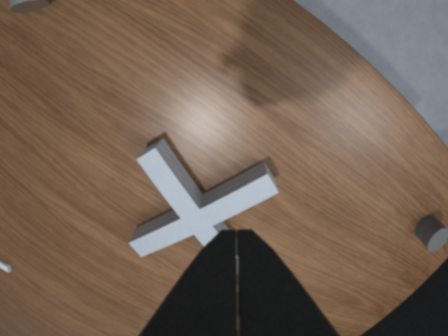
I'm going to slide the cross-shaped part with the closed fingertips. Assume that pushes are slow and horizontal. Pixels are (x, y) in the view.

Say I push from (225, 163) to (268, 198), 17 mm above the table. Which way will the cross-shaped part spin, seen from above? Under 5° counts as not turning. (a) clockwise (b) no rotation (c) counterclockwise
a
